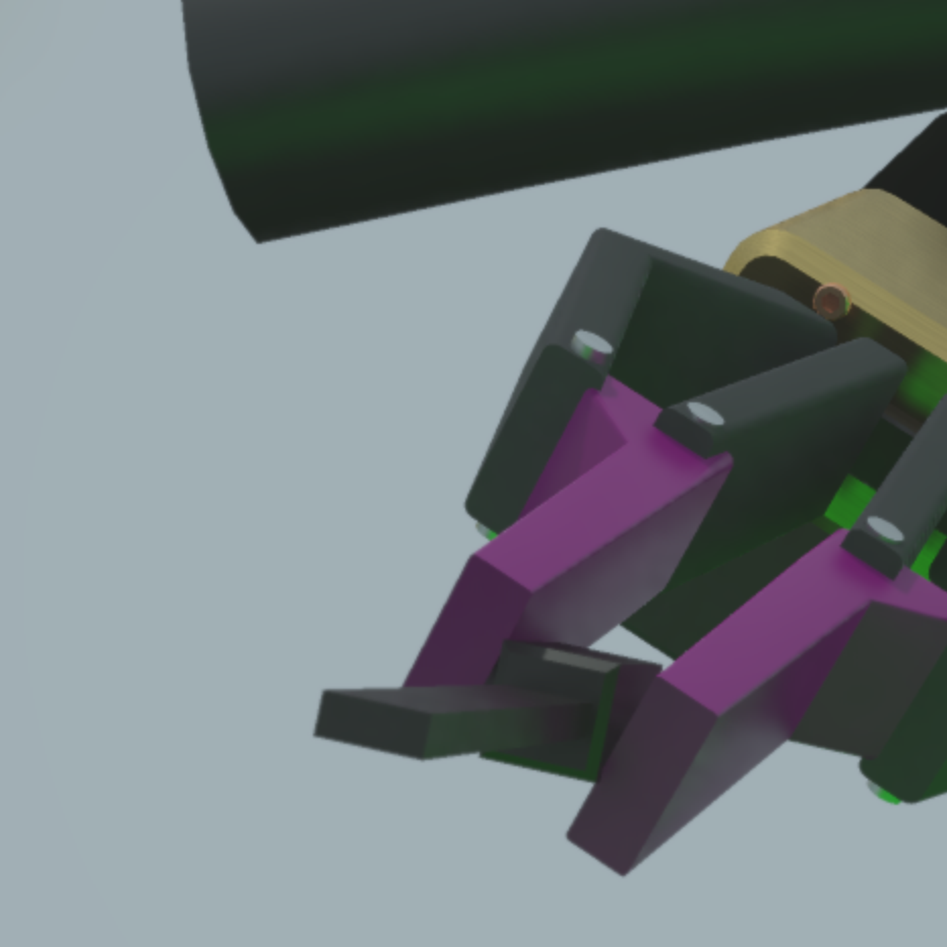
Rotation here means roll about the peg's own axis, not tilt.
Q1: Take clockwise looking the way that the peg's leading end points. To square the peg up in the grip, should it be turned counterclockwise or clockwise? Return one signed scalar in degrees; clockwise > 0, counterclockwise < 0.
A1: -21
